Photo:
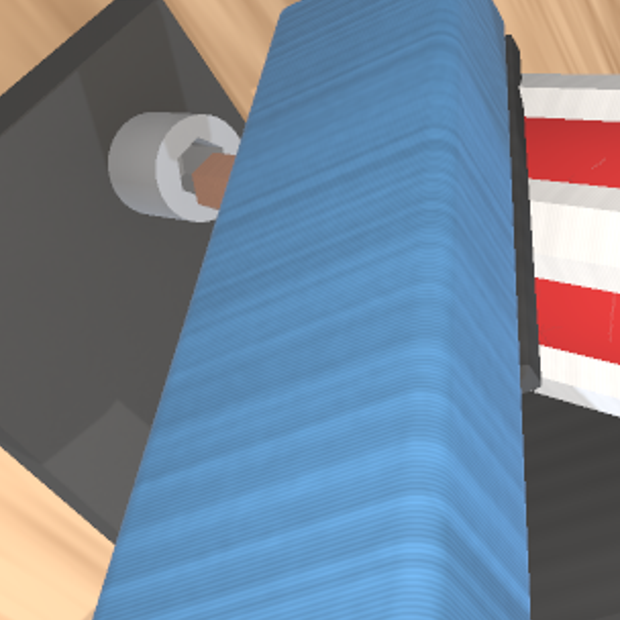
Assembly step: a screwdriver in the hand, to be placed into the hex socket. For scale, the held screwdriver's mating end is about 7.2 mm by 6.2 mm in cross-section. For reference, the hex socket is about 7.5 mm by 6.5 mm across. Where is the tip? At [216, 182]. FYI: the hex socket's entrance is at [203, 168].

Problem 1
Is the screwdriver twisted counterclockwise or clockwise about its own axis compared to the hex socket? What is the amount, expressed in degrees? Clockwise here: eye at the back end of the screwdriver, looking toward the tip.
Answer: 2° counterclockwise
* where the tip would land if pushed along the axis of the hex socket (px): [200, 180]
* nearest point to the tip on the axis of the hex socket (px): [218, 170]
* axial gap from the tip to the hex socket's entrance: 3 mm
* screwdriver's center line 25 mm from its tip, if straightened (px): [369, 199]
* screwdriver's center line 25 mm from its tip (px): [351, 202]

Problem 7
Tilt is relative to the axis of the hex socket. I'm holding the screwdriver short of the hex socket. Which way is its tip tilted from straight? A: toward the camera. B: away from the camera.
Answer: B

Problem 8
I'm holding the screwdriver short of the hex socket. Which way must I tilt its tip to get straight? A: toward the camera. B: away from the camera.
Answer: A

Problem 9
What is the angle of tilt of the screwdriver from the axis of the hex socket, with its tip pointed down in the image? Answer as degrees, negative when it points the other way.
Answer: -1
